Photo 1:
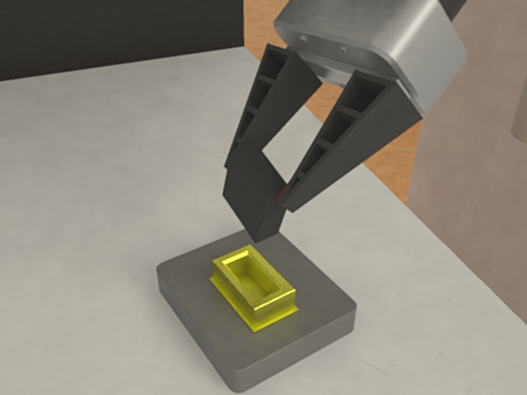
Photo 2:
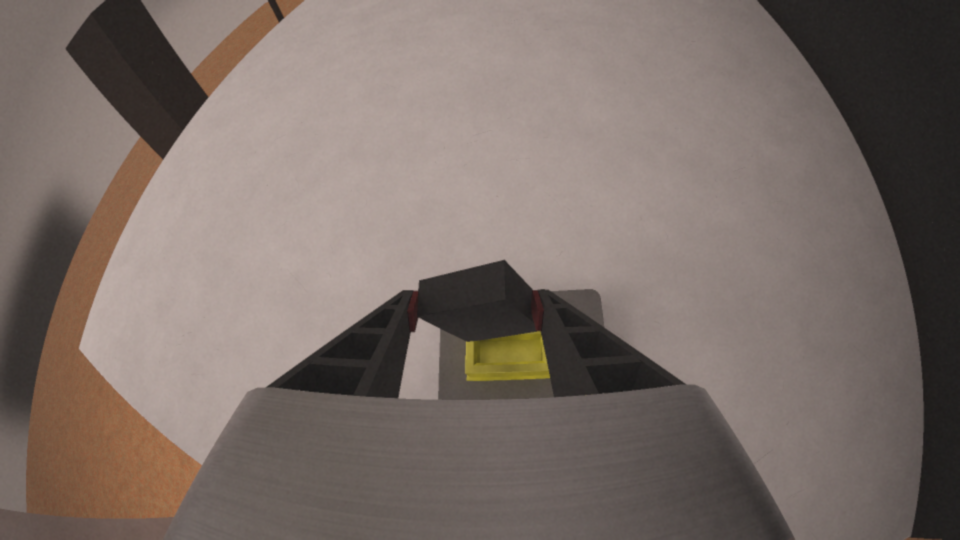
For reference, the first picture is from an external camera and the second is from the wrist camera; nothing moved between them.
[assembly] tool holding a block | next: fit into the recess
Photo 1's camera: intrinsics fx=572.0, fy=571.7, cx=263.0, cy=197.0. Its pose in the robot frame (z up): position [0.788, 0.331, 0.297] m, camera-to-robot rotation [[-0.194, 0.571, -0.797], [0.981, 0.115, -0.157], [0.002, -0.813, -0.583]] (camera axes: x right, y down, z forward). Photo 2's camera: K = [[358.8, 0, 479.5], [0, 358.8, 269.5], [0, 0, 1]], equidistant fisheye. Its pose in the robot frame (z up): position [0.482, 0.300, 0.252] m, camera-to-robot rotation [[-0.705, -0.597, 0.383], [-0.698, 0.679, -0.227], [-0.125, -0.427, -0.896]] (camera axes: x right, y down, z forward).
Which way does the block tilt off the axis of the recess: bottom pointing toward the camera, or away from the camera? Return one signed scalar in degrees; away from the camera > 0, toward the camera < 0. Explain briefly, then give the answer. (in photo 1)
If it were straight, the block would be seen about 53° from end-on
It's seen about 36° from end-on
Its top leans 53 - 36 = 17° toward the camera, so its bottom points away from the camera
=> 17
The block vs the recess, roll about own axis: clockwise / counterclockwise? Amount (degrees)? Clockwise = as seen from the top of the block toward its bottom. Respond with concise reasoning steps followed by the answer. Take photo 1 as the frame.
Across its bottom, its midline runs from (238, 219) to (260, 209)
Matched to the recess, that would run from (238, 218) to (260, 209)
So it's rolled about 1° counterclockwise
=> counterclockwise, 1°
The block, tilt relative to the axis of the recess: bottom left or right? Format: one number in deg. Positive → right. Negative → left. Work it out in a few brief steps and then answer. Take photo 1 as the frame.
Bottom at (249, 214)
30 mm back along its center line: (257, 183)
If it were straight, that would be at (248, 171)
The difference has a component of 8.8 px right
At about 1.79 px/mm, that's 8.8 / 1.79 = 4.9 mm
Its top leans asin(4.9 / 30) = 9° that way, so its bottom points left
=> -9
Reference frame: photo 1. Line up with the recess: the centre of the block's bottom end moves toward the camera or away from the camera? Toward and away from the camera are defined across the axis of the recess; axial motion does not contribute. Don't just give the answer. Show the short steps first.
Photo 1: bottom at (249, 214), recess at (252, 274)
Photo 2: bottom at (503, 320), recess at (509, 347)
Let g be the gap along the axis, d the offset away from photo 1's camera, and s the offset to the right in photo 1
s ≈ -1.2 mm
In photo 1 it looks 35.5 mm out along the axis: 0.73 g + 0.69 d = 35.5
In photo 2 it looks 13.0 mm out along the axis: 0.23 g - 0.66 d - 0.72 s = 13.0
Solving: g = 49.7 mm, d = -1.1 mm
=> away
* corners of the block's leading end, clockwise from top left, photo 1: (221, 195), (244, 186), (277, 233), (255, 244)
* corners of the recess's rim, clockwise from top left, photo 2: (476, 335), (541, 332), (542, 360), (476, 362)
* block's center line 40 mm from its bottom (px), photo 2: (460, 290)
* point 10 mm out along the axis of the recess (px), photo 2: (508, 343)
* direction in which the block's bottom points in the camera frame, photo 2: [0.46, 0.40, 0.79]
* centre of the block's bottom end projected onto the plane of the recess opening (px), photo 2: (508, 345)
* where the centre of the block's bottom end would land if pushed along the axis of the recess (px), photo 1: (250, 275)
